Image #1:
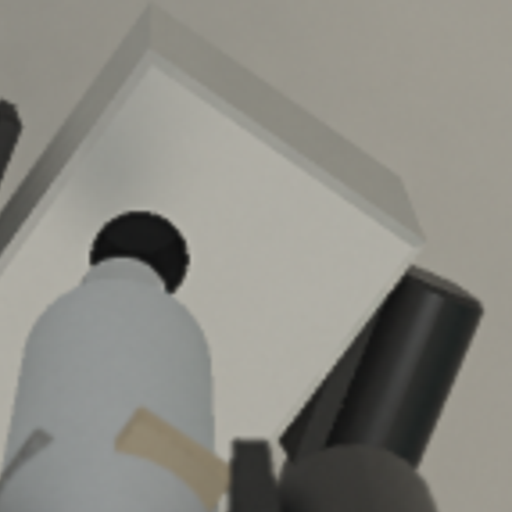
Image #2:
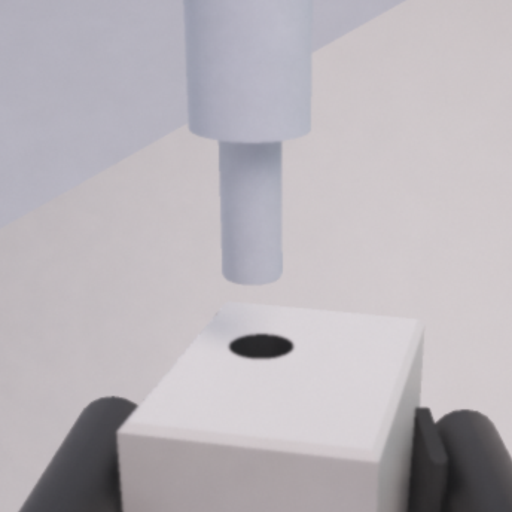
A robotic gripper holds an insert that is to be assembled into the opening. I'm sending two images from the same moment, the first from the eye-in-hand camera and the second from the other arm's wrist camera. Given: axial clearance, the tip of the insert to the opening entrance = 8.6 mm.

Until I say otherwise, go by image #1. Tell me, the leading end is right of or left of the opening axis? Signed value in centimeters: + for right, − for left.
-0.12
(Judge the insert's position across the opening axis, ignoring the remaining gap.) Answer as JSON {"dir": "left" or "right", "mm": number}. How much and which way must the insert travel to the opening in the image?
{"dir": "right", "mm": 1.2}
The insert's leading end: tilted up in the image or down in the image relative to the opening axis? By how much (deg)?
1 degree up
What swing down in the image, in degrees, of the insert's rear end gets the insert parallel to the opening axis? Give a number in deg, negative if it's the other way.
-1
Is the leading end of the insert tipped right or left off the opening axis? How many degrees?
0 degrees
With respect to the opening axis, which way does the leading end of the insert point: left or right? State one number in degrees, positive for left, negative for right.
0
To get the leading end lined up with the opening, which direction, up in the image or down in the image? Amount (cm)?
0.07 cm up
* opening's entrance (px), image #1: [139, 259]
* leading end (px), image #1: [121, 300]
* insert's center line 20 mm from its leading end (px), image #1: [115, 392]
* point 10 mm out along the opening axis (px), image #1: [138, 296]
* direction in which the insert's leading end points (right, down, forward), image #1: [-0.03, -0.28, 0.96]
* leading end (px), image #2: [252, 275]
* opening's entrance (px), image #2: [261, 346]
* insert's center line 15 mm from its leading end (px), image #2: [250, 132]
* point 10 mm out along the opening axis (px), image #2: [260, 259]
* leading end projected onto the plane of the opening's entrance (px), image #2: [253, 350]
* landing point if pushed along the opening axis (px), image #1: [123, 268]
